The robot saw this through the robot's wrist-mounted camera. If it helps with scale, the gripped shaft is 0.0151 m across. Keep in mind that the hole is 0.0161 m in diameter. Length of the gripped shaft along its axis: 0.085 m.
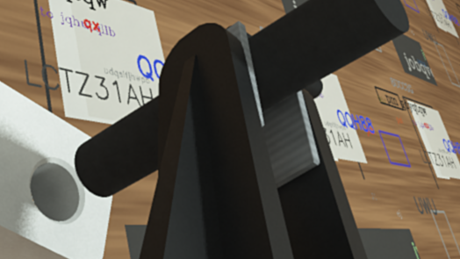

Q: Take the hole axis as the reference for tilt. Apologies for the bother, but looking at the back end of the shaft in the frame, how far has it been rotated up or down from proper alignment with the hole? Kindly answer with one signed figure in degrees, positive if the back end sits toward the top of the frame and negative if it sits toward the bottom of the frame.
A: +2.0°
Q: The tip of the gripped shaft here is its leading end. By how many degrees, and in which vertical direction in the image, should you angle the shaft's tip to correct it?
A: 2.0° up
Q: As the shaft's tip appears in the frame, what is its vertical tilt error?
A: Tip tilted down
